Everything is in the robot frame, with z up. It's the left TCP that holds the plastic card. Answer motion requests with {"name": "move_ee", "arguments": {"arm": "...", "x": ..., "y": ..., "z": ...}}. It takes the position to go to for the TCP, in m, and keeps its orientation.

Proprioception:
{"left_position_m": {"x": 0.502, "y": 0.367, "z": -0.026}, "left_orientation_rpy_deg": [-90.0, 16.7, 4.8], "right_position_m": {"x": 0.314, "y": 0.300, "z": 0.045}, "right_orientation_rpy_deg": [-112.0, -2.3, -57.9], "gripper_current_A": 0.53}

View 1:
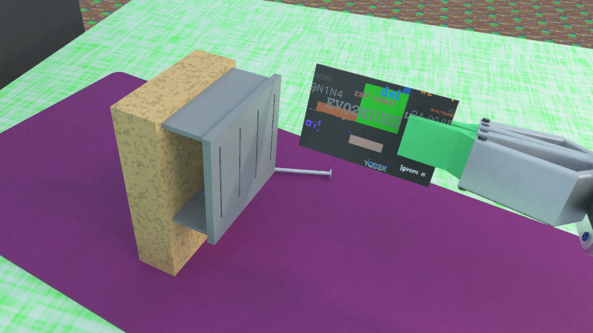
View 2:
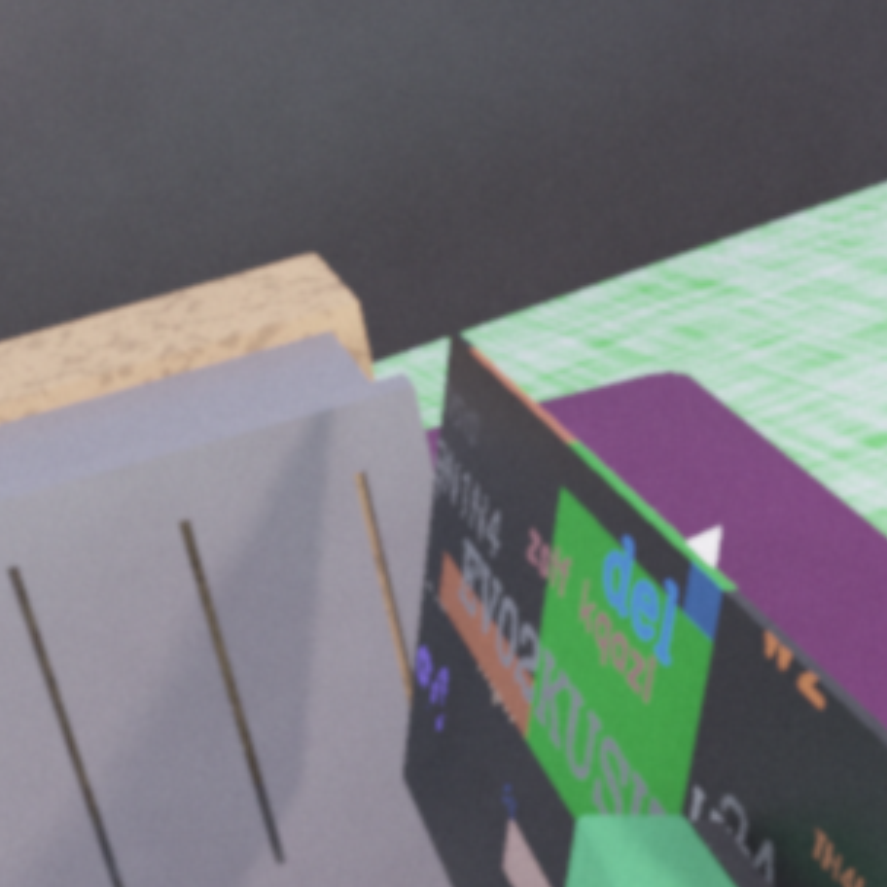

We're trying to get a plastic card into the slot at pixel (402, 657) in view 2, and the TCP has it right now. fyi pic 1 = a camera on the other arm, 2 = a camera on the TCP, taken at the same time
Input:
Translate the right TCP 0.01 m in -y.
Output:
{"name": "move_ee", "arguments": {"arm": "right", "x": 0.314, "y": 0.290, "z": 0.045}}
